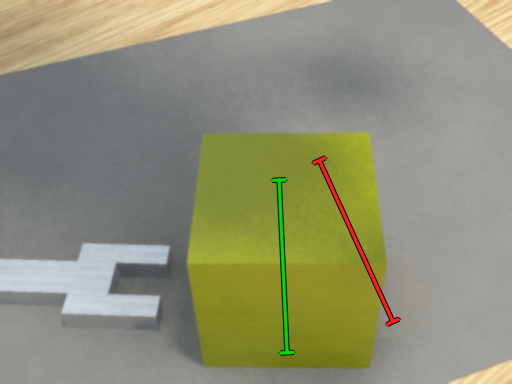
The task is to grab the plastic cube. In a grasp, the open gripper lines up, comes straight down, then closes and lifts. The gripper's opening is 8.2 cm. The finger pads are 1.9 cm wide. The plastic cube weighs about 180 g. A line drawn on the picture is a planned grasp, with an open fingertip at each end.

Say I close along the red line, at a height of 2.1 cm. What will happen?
A finger hits the plastic cube on the way in.
